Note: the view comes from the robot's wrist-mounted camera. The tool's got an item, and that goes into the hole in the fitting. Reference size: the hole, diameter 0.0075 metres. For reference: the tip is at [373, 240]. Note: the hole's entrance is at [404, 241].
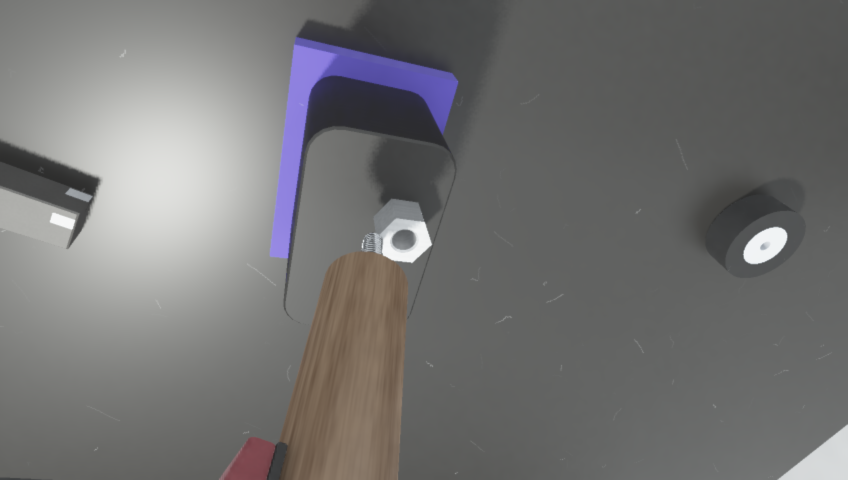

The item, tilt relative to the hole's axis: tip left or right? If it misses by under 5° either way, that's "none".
right

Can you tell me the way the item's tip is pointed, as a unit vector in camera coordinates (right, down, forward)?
[0.01, -0.57, 0.83]

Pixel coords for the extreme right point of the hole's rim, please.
[416, 238]

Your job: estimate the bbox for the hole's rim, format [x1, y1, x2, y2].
[392, 230, 416, 251]

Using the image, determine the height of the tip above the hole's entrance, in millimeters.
1.3 mm

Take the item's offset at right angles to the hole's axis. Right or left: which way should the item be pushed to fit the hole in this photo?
It should be pushed to the right.

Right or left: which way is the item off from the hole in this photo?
It's off to the left.

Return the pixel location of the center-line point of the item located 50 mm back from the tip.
[351, 374]

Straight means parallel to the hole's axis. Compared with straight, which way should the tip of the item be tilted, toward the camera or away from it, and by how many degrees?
Toward the camera, 2°

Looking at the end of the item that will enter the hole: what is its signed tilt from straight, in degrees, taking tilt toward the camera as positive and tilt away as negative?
-2°

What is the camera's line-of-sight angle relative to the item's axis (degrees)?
34°

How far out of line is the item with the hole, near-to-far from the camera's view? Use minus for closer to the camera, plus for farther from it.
-3.1 mm
